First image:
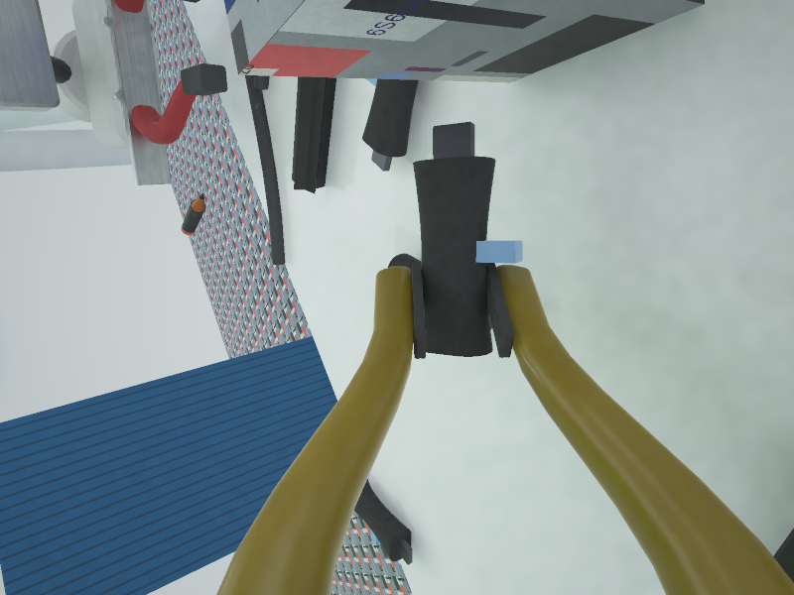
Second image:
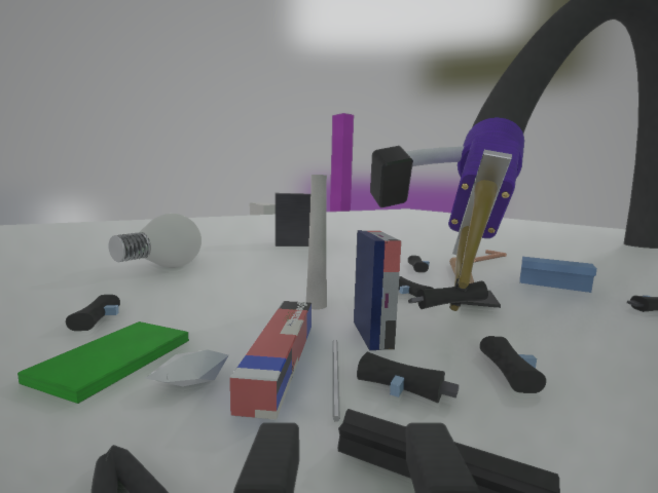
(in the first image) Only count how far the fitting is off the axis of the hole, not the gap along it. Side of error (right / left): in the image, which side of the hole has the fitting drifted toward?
Left
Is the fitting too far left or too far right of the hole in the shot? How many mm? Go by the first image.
Left, 4.1 mm
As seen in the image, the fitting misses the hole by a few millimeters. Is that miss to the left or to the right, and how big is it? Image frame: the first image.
To the left, 4.1 mm
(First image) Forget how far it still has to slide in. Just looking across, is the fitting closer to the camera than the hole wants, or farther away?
farther away
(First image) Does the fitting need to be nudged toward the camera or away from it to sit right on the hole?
Toward it
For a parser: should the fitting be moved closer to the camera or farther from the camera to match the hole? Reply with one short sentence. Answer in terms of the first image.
It should be moved closer to the camera.
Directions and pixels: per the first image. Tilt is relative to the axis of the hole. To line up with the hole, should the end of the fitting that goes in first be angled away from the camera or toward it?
toward
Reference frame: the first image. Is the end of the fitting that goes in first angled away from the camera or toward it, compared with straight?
away
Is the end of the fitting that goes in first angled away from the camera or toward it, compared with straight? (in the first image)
away
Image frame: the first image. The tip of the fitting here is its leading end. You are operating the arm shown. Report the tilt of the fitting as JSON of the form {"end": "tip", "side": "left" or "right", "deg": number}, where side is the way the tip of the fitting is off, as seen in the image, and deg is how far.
{"end": "tip", "side": "right", "deg": 7}
